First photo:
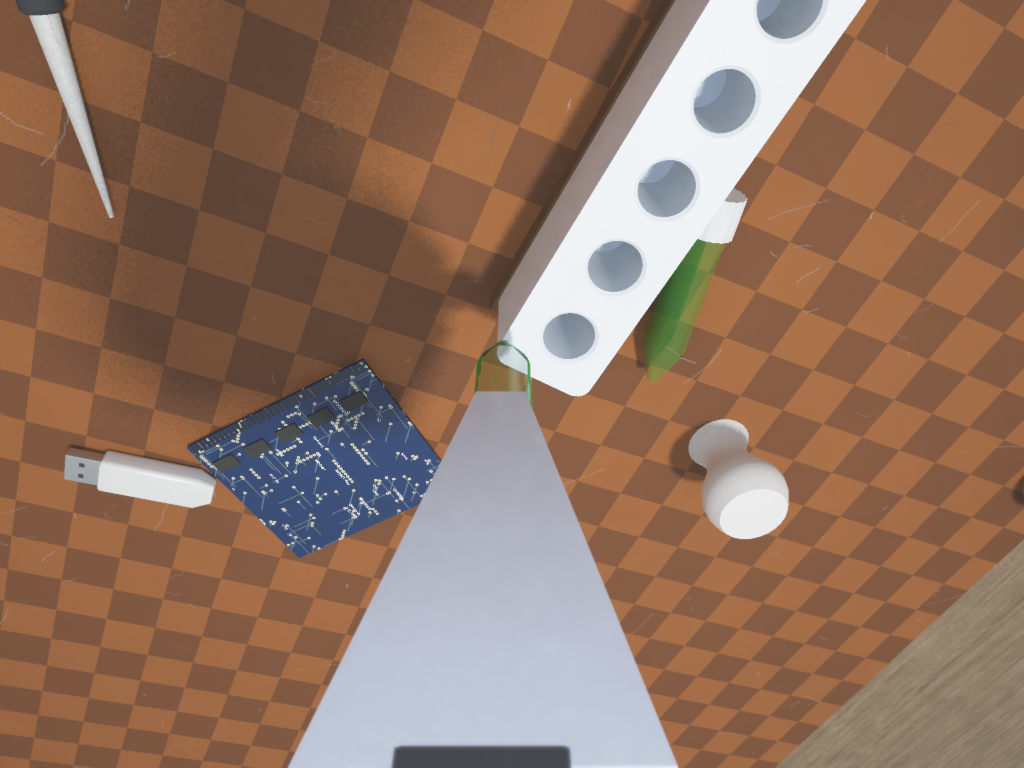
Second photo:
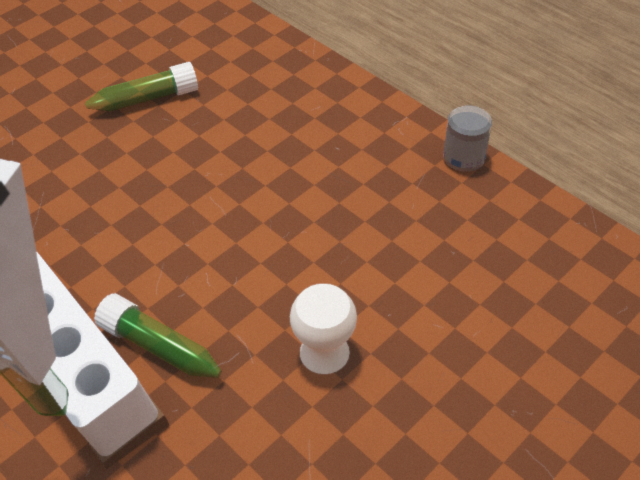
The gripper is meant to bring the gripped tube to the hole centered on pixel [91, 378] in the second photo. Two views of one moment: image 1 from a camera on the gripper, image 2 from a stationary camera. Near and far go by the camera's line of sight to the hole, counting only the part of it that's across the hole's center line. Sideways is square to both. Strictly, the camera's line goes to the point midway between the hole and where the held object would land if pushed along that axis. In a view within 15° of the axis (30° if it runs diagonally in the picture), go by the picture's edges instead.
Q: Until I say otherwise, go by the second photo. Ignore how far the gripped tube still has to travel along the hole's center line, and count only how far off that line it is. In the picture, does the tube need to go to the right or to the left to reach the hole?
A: It needs to go to the right.

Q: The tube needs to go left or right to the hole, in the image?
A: Right

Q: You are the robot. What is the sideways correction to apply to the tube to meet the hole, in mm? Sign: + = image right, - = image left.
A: +17 mm

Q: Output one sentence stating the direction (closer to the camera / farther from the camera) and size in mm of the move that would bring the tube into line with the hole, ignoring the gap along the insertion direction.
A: Move it 8 mm farther from the camera.

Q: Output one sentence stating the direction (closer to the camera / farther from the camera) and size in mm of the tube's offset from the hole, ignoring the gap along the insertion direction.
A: The tube is 8 mm closer to the camera.
